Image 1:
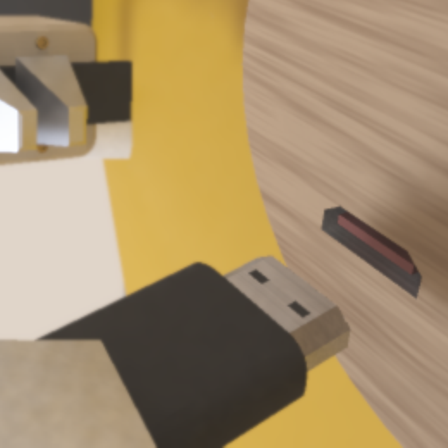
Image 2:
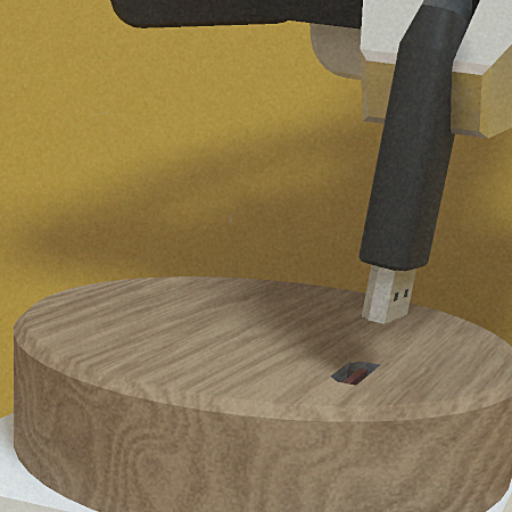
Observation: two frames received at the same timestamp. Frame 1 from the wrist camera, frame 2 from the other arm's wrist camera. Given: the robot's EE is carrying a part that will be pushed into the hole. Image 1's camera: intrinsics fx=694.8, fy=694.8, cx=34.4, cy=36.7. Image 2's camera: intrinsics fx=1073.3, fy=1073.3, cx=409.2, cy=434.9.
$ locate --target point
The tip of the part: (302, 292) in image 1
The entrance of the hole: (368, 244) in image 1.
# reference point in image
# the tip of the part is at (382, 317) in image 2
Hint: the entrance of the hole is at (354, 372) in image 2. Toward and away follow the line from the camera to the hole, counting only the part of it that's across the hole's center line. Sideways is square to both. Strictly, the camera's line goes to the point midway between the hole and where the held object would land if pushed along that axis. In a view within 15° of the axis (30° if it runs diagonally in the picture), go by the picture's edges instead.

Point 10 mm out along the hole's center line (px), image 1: (308, 267)
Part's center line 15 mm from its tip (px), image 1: (207, 345)
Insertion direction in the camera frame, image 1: [0.91, -0.15, 0.39]
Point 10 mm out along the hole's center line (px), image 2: (360, 313)
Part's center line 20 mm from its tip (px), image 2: (407, 194)
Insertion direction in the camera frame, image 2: [-0.12, 0.94, 0.32]
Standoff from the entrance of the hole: 0.0101 m
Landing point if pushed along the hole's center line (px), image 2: (376, 376)
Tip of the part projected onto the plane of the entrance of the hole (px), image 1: (363, 269)
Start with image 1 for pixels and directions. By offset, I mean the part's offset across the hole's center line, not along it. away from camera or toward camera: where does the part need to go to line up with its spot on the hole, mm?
toward camera, 3.0 mm
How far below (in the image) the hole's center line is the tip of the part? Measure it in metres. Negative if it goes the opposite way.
0.0024
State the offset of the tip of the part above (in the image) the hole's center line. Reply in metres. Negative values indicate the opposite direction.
-0.0024
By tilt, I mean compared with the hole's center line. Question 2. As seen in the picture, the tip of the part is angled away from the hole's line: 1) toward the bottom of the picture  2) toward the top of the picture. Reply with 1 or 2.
2
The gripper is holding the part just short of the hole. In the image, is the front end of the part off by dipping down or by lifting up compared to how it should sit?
up
